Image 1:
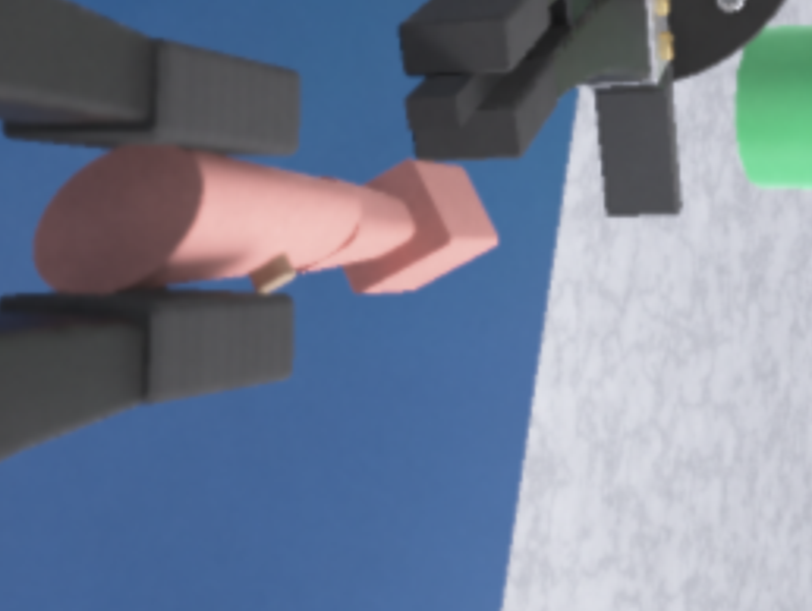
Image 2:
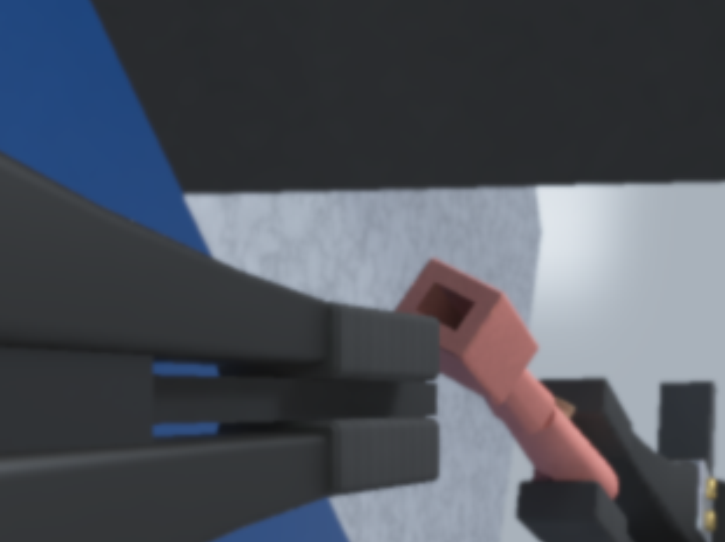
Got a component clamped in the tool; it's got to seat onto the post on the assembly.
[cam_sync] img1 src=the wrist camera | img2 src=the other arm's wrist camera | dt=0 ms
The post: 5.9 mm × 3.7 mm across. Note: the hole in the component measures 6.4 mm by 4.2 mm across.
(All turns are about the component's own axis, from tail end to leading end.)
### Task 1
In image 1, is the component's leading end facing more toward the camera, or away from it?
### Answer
Away
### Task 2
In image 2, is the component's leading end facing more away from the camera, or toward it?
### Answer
Toward
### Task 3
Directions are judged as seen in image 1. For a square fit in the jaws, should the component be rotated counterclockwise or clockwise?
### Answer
Clockwise
